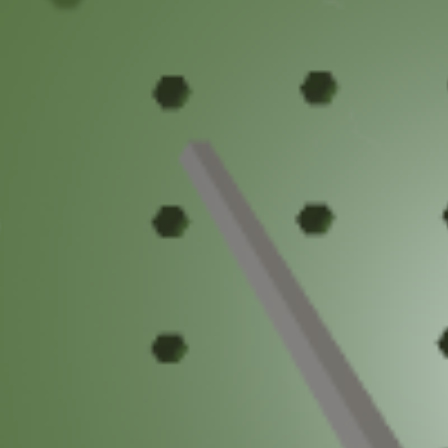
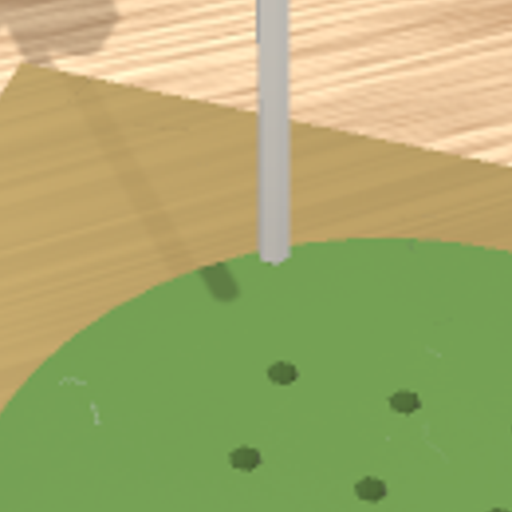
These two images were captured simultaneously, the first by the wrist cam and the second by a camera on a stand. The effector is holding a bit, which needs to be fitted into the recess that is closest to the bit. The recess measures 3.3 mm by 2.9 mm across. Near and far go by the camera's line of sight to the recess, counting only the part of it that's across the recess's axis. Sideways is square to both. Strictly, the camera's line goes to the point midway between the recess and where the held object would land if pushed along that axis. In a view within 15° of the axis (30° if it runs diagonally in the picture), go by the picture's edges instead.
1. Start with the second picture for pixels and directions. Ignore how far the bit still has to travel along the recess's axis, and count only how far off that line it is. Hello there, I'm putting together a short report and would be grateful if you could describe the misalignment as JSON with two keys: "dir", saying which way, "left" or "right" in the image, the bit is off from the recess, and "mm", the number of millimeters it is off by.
{"dir": "left", "mm": 1.0}
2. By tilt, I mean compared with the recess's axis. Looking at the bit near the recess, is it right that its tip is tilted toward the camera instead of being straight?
Yes
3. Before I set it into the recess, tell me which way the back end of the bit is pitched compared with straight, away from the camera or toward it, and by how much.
Away from the camera by 3°
